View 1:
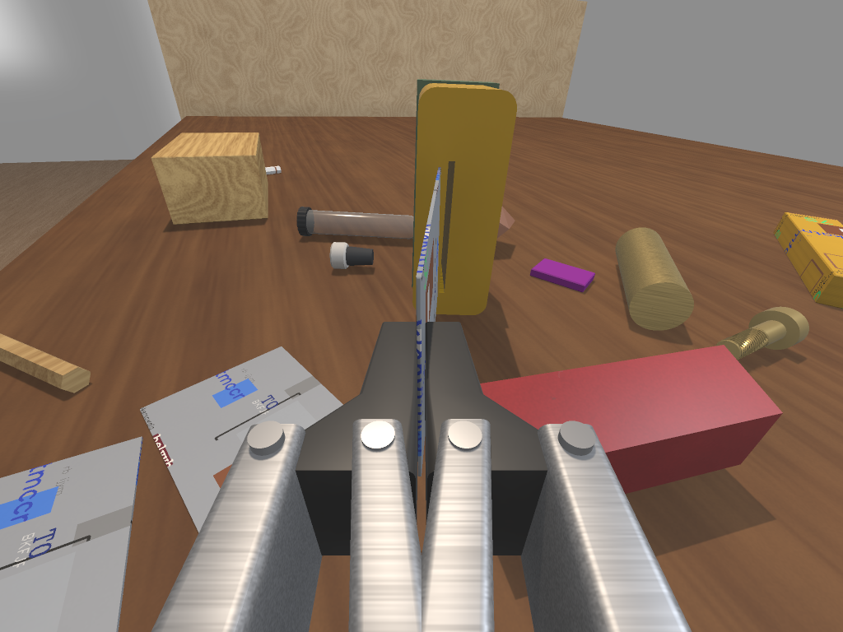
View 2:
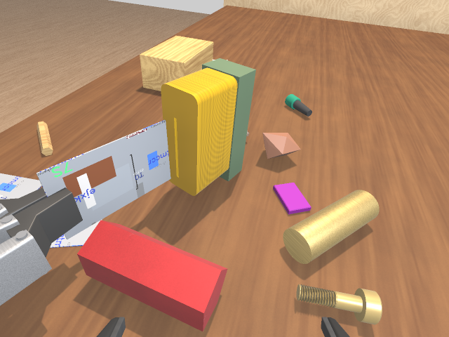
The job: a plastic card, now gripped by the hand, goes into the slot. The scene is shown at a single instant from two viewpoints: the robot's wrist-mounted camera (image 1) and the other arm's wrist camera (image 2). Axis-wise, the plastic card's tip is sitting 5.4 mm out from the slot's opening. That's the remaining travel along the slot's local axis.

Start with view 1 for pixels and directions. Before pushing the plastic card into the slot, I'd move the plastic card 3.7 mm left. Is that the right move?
No. That move goes the wrong way. Tilt the plastic card's tail end 5° right, pivoting on its tip. Twist it 2° clockwise, as seen from its tail end. Move the plastic card 3.7 mm right. Then push it straight in.
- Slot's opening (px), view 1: (446, 233)
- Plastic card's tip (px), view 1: (437, 239)
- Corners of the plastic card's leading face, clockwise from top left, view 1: (438, 171), (440, 171), (437, 295), (435, 295)
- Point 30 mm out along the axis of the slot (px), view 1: (451, 265)
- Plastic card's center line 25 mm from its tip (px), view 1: (434, 266)
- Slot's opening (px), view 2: (176, 149)
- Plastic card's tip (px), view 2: (168, 151)
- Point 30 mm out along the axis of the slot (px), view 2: (146, 168)
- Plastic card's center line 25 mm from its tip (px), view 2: (140, 165)
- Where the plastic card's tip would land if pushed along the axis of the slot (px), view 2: (173, 148)
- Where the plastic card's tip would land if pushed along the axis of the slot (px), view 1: (437, 234)
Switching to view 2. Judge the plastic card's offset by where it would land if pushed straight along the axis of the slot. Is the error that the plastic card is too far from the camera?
Yes
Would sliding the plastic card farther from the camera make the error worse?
Yes
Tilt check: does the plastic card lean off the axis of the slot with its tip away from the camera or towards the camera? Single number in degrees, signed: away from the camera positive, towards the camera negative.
-3
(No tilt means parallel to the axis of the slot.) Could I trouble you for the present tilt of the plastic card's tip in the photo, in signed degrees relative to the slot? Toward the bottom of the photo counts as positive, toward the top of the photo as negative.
+3°
